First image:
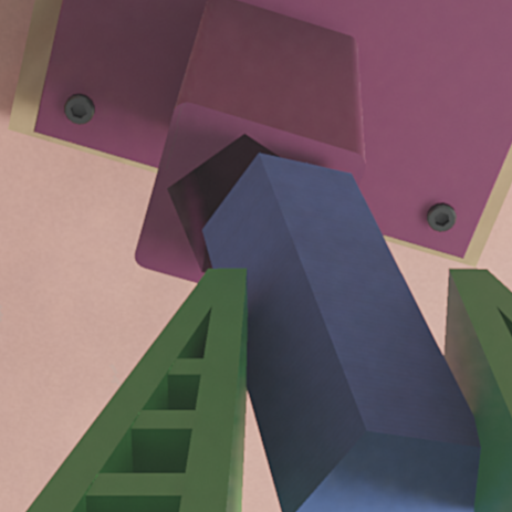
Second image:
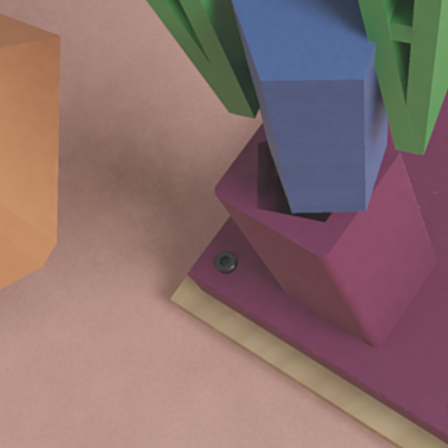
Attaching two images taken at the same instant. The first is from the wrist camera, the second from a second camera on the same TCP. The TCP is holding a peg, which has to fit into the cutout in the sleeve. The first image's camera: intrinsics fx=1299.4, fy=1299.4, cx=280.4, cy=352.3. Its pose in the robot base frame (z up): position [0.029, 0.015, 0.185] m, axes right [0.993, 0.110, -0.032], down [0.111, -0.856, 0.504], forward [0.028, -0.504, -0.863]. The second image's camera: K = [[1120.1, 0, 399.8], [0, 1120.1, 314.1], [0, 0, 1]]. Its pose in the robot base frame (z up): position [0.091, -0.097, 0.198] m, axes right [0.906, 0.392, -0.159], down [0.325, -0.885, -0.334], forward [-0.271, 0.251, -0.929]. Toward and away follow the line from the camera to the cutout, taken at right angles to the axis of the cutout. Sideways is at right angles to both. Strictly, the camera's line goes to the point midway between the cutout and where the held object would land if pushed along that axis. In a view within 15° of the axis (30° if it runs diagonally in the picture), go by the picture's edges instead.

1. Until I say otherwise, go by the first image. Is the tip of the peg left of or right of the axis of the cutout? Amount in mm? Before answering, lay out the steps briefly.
Tip at [284, 222], cutout at [247, 212]
Gap along the axis ≈ 3.2 mm
Pushed straight in, it lands at [285, 209]
Its miss has a component of 37.7 px right
Scale that way ≈ 9.32 px/mm
Offset = 37.7 / 9.32 = 4.0 mm
Final answer: right, 4.0 mm

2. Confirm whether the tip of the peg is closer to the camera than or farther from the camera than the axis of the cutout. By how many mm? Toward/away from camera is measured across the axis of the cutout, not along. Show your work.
The first image: tip at [284, 222], cutout at [247, 212]
The second image: tip at [328, 163], cutout at [306, 170]
Let g be the gap along the axis, d the offset away from the first image's camera, and s the offset to the right in the first image
s ≈ 4.1 mm
In the first image it looks 0.5 mm out along the axis: 0.41 g + 0.91 d - 0.03 s = 0.5
In the second image it looks -0.6 mm out along the axis: 0.51 g - 0.57 d - 0.65 s = -0.6
Solving: g = 3.2 mm, d = -0.8 mm
Final answer: closer, 0.8 mm

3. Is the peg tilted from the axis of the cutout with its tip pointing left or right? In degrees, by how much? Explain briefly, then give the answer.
Tip at [284, 222]
30 mm back along its center line: [349, 391]
If it were straight, that would be at [274, 369]
The difference has a component of 78.3 px right
At about 11.63 px/mm, that's 78.3 / 11.63 = 6.7 mm
Its back end leans asin(6.7 / 30) = 13° that way, so its tip points left
Final answer: left, 13 deg

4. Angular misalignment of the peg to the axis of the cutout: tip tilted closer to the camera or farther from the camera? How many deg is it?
closer, 4 deg

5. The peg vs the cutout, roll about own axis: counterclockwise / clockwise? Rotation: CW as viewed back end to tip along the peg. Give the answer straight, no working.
counterclockwise
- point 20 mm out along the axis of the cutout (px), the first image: [235, 299]
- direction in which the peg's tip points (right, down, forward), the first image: [-0.19, -0.57, 0.80]
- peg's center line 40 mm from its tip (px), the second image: [314, 39]
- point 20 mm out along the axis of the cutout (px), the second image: [269, 99]
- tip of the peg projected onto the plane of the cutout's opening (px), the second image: [333, 174]

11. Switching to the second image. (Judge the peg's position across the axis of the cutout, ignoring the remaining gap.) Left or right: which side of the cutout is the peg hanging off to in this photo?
right

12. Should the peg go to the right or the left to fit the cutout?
It should go to the left.
